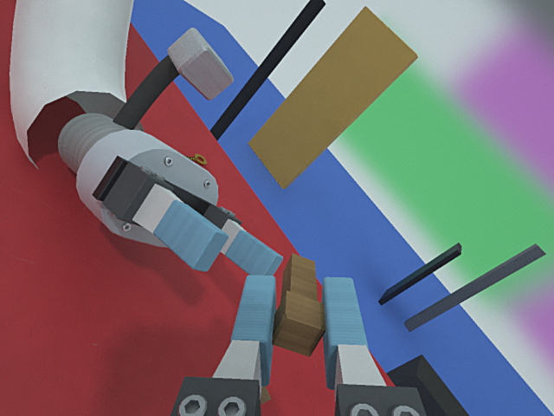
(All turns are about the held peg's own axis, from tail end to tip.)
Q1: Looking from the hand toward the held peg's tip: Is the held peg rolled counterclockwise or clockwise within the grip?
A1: clockwise
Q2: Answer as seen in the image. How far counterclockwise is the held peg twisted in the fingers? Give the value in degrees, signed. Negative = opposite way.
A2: -22
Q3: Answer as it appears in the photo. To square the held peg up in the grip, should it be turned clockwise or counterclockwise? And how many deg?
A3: 22° counterclockwise
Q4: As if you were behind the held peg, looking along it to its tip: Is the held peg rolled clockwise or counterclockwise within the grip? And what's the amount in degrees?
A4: 22° clockwise
